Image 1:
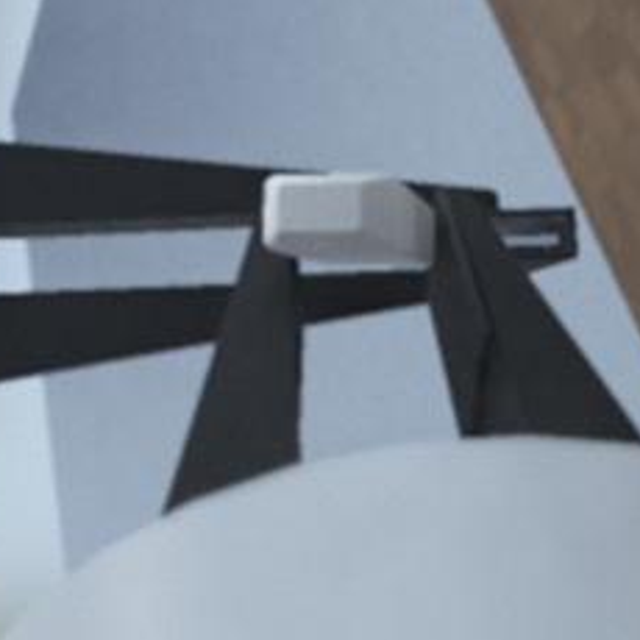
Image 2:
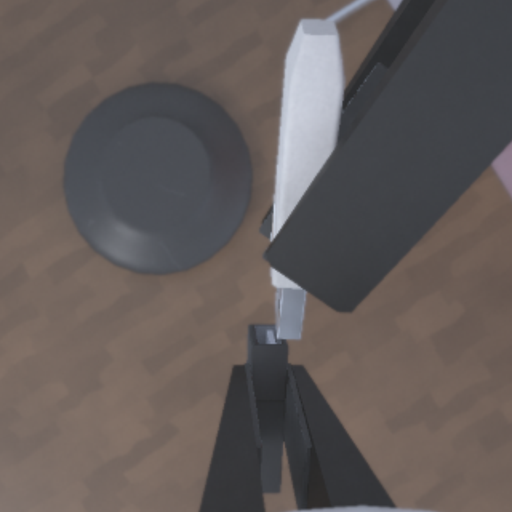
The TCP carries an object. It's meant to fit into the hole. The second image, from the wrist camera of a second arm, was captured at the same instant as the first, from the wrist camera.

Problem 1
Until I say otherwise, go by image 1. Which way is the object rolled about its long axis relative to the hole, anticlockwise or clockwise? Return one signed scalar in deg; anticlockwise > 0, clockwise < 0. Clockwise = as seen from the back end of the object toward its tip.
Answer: -3

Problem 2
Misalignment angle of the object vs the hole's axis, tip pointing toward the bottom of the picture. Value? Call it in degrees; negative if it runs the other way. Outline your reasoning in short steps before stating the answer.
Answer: Tip at (394, 243)
50 mm back along its center line: (325, 210)
If it were straight, that would be at (451, 199)
The difference has a component of 9.0 px toward the bottom of the picture
At about 9.26 px/mm, that's 9.0 / 9.26 = 1.0 mm
Its back end leans asin(1.0 / 50) = 1° that way, so its tip points toward the top of the picture
So: -1

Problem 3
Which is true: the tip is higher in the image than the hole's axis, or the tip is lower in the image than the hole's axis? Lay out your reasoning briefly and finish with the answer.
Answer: Tip at (394, 243), hole at (527, 234)
Gap along the axis ≈ 10.4 mm
Pushed straight in, it lands at (385, 249)
Its miss has a component of 15.4 px toward the bottom of the picture
Scale that way ≈ 6.53 px/mm
Offset = 15.4 / 6.53 = 2.4 mm
So: lower

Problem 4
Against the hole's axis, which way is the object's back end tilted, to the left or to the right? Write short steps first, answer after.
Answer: Tip at (394, 243)
50 mm back along its center line: (325, 210)
If it were straight, that would be at (451, 199)
The difference has a component of 123.6 px to the left
At about 9.34 px/mm, that's 123.6 / 9.34 = 13.2 mm
Its back end leans asin(13.2 / 50) = 15° that way, so its tip points to the right
So: left

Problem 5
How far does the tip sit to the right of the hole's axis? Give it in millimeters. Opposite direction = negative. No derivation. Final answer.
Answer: -21.6

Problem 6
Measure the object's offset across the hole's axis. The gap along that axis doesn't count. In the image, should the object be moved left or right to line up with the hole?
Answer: Right

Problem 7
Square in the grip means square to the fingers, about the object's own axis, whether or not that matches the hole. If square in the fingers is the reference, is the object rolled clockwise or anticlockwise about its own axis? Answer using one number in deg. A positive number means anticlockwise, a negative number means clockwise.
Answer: 0

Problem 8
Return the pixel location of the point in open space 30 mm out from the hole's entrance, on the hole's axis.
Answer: (578, 211)

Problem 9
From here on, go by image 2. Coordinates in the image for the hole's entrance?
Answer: (267, 334)

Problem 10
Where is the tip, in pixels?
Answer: (287, 322)

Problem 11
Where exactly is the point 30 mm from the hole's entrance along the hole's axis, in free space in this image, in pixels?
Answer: (273, 201)

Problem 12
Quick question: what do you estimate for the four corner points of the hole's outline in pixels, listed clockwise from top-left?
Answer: (254, 325), (276, 325), (282, 344), (258, 344)

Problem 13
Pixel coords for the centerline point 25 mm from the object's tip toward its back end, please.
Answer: (300, 204)

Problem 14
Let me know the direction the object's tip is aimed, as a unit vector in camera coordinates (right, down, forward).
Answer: [-0.01, 0.77, 0.64]

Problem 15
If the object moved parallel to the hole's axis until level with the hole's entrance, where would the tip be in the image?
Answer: (284, 370)

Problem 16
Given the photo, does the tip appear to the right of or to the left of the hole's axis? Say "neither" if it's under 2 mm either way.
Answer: right

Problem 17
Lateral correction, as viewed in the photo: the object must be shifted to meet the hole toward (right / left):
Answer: Left
